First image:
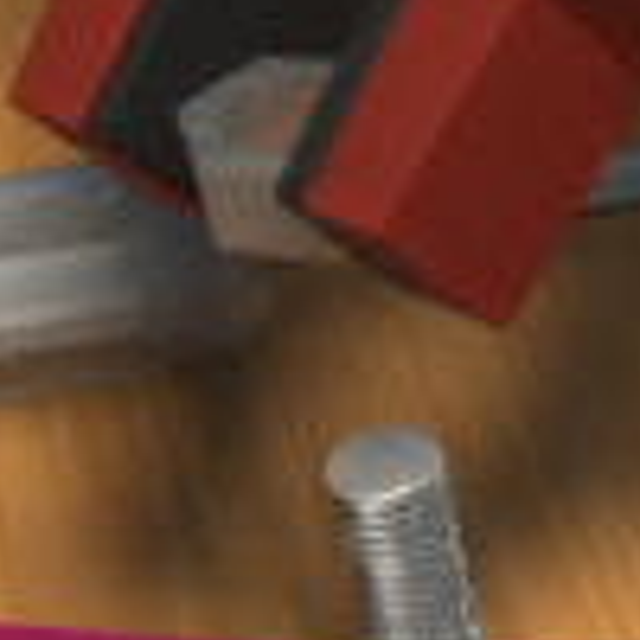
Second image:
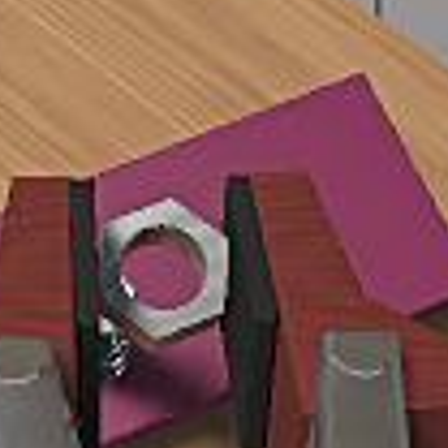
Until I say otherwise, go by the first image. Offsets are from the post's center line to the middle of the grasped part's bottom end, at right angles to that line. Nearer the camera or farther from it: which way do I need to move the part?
Nearer the camera.
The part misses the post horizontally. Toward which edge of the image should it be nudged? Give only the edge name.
right
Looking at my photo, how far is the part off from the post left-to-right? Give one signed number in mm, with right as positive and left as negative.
-1.1 mm
